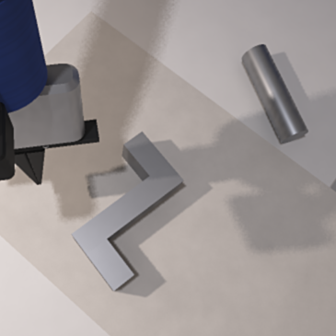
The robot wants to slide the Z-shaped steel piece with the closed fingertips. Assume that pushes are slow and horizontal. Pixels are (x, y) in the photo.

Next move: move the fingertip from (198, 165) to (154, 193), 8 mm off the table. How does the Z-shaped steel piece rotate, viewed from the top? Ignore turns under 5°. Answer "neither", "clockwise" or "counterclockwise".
neither
